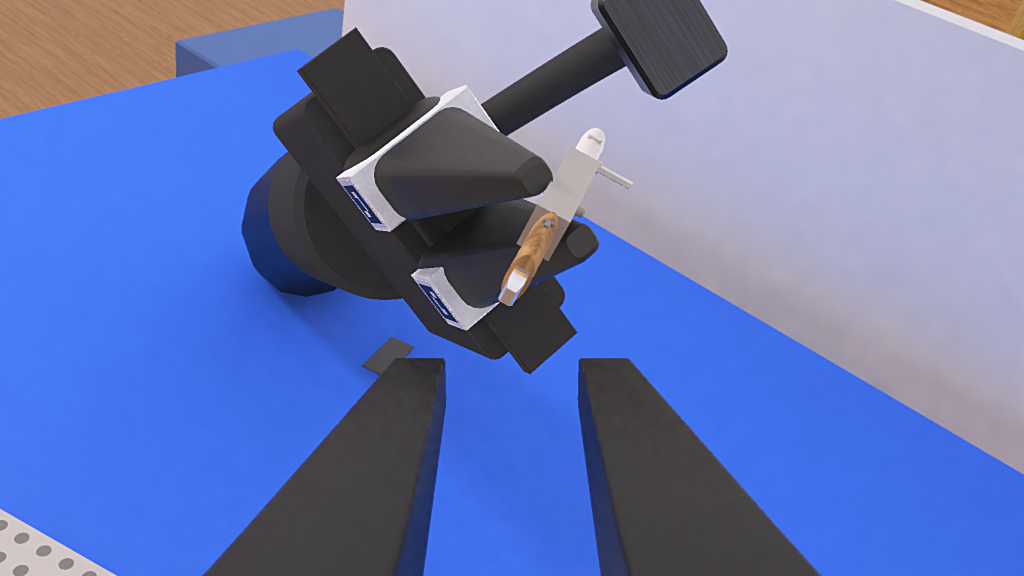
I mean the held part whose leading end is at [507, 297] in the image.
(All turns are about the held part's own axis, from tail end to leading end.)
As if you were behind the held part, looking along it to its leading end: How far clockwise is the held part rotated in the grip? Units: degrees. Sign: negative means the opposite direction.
29
